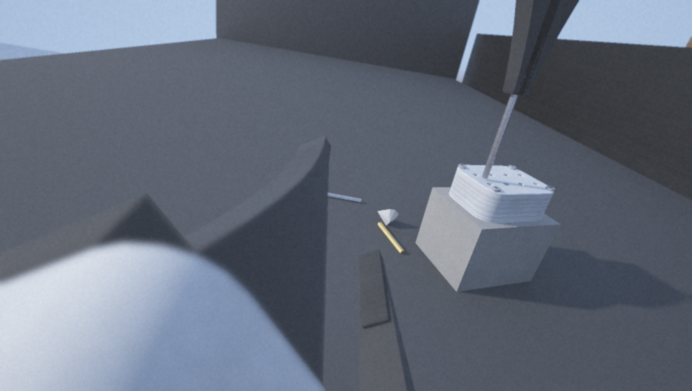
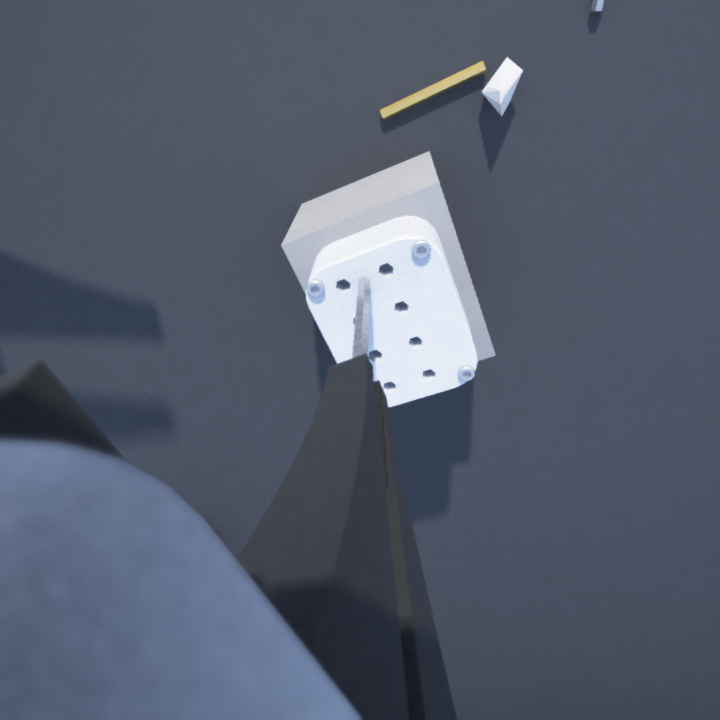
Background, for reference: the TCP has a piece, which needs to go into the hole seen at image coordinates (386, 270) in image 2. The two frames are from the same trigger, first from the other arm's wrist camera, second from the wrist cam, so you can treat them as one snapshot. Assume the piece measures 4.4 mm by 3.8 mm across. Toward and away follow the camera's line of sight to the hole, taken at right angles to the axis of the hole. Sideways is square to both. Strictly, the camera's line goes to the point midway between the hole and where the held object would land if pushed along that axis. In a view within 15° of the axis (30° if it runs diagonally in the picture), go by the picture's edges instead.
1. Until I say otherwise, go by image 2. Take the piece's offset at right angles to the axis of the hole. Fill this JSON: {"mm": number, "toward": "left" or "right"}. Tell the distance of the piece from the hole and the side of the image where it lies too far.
{"mm": 6.8, "toward": "left"}
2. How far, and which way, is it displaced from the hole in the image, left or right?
6.8 mm left
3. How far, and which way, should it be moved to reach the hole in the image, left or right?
6.8 mm right
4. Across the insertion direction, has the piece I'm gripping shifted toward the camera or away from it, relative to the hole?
It has shifted away from the camera.
